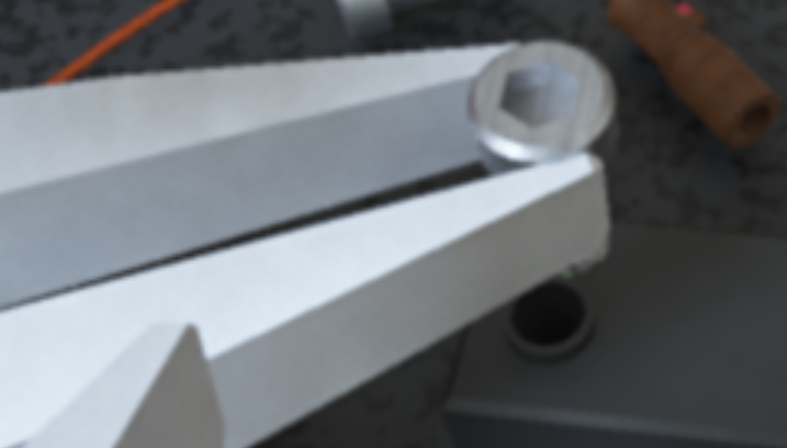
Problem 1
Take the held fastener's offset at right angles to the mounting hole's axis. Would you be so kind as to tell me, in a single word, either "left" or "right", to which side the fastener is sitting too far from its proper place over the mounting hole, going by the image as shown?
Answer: right
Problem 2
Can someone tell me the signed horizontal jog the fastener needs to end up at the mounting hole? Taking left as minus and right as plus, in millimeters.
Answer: -6 mm
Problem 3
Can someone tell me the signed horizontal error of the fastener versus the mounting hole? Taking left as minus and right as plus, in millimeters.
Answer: +6 mm
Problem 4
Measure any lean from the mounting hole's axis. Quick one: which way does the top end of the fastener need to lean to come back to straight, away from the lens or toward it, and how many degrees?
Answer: Away from the lens, 4.6°
